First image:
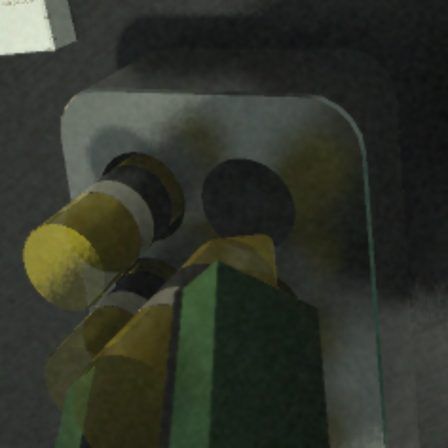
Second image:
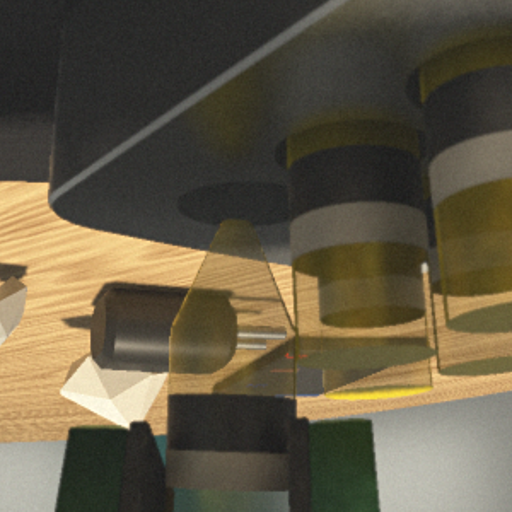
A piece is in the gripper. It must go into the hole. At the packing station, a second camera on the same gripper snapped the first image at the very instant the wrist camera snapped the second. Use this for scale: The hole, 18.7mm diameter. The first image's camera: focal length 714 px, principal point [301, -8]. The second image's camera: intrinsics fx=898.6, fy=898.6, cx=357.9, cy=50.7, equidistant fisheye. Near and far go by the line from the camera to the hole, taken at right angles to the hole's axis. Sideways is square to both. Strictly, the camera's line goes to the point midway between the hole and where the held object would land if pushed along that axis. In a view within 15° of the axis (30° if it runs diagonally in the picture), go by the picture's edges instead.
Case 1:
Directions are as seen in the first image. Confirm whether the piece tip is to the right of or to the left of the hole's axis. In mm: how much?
6.5 mm right
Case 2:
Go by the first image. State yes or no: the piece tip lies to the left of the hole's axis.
no
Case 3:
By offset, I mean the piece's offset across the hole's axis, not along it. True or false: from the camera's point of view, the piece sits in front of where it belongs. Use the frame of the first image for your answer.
False
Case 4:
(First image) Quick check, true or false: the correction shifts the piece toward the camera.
True
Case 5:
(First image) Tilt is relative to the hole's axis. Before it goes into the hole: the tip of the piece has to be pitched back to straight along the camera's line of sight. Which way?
Toward the lens
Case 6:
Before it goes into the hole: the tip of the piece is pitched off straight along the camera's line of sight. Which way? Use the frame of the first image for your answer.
Away from the lens
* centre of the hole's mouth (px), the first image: [247, 205]
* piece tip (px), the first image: [263, 244]
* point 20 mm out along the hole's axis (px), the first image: [199, 266]
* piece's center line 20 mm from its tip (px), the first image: [216, 305]
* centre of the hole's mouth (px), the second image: [244, 205]
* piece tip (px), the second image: [237, 223]
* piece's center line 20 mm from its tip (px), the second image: [232, 380]
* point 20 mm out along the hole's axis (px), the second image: [248, 351]
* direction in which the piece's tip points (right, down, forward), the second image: [-0.01, -0.90, 0.44]
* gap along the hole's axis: 4.6 mm
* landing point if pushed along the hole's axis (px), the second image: [236, 189]
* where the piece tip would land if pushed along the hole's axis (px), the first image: [272, 231]
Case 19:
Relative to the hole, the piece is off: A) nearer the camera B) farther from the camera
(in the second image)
A
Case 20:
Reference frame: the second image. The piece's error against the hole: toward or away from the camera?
Toward
